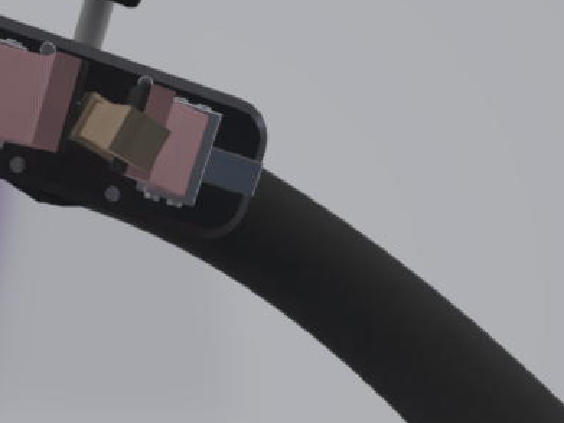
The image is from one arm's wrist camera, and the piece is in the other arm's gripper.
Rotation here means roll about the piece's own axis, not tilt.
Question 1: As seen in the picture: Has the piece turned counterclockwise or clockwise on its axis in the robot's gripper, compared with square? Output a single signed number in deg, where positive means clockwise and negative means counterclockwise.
13
